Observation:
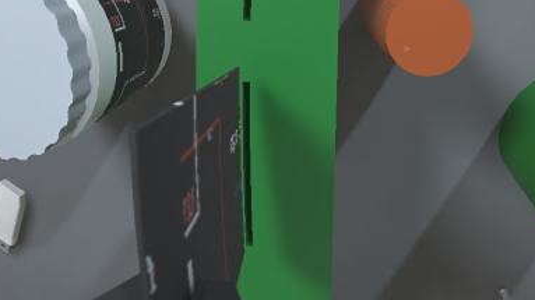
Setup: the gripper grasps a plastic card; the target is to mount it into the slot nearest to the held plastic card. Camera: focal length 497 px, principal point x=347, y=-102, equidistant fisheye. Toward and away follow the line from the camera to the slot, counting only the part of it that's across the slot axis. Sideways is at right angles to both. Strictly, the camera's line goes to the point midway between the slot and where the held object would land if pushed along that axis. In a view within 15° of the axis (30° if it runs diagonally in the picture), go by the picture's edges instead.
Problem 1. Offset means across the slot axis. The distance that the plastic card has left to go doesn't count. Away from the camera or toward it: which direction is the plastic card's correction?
Away from the camera.
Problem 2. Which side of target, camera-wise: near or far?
Near.
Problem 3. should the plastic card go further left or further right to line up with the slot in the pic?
further right
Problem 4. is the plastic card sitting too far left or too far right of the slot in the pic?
too far left
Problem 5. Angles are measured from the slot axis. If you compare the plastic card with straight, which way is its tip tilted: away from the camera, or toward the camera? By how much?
Away from the camera, 9 degrees
